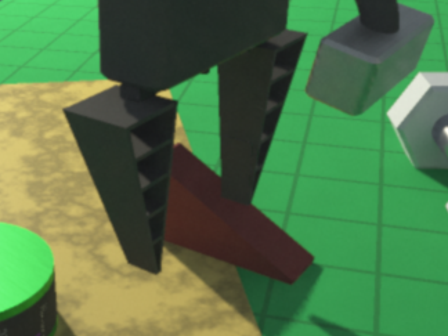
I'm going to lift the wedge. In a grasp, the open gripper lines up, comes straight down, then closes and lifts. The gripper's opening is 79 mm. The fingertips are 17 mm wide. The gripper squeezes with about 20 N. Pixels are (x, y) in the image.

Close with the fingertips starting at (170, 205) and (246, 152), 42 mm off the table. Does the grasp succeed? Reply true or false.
false
